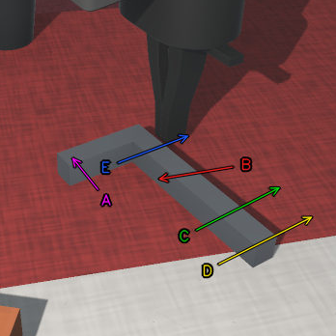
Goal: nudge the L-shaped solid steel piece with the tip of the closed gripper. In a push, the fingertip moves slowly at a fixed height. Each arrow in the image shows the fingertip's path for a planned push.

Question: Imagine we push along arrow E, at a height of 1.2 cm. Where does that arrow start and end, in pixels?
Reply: From (118, 162) to (187, 136)

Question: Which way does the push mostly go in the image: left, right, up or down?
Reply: right

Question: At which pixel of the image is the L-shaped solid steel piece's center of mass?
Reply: (164, 180)

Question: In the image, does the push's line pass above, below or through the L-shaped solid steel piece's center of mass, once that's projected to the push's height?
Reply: Above it

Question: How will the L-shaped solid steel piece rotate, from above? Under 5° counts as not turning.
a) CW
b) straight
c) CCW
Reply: a
